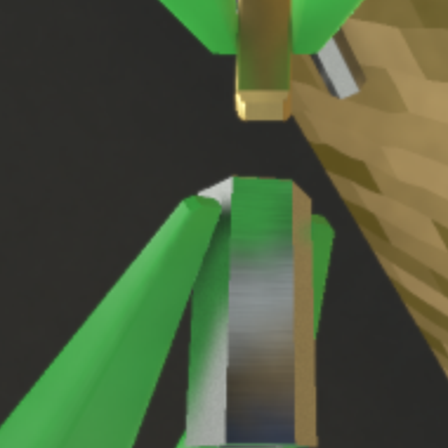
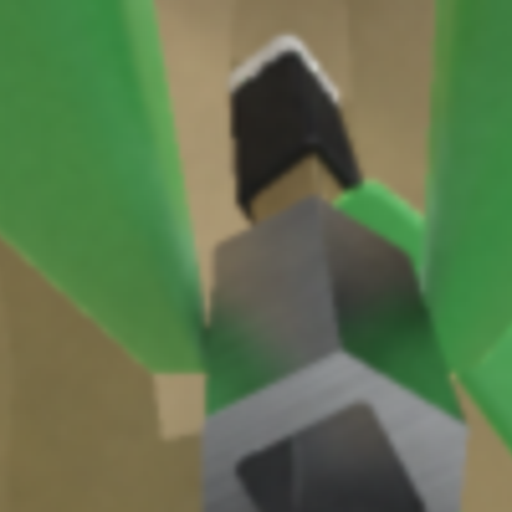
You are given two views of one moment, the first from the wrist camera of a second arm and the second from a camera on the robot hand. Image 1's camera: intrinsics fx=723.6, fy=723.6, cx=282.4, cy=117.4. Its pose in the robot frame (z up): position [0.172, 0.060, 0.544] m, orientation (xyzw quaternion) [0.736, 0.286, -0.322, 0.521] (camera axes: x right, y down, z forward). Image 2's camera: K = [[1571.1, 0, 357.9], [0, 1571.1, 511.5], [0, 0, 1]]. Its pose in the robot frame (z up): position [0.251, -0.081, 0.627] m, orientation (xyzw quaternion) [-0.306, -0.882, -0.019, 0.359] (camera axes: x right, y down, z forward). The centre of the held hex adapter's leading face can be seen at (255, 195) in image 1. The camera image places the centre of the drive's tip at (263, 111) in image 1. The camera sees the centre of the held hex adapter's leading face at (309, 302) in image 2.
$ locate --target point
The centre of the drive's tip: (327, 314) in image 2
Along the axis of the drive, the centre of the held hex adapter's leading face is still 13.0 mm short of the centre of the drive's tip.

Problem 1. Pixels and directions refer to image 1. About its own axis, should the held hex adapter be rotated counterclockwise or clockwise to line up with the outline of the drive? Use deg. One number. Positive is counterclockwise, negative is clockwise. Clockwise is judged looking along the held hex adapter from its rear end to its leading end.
10

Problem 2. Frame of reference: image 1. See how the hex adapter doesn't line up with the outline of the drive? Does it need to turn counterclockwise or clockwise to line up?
counterclockwise

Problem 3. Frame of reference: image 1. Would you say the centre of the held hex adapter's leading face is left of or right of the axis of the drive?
left

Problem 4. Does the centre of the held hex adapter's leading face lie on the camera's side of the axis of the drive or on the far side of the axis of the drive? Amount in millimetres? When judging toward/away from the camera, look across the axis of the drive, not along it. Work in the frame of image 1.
6.2 mm to the far side

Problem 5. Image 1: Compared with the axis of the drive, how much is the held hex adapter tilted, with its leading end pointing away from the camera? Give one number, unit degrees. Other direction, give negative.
-2

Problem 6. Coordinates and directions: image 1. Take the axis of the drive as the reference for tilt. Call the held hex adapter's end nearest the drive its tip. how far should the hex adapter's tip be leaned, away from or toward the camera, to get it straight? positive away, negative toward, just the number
+2°
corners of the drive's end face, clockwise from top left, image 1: (240, 100), (286, 100), (286, 122), (242, 122)
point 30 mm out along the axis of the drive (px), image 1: (261, 283)
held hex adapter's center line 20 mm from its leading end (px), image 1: (253, 313)
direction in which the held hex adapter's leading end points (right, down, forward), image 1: [-0.01, -0.90, 0.44]
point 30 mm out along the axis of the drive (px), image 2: (353, 441)
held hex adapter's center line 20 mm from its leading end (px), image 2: (319, 384)
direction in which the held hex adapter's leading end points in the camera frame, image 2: [-0.07, -0.43, 0.90]
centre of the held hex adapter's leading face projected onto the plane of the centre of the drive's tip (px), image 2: (301, 257)
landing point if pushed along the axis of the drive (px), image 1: (256, 128)
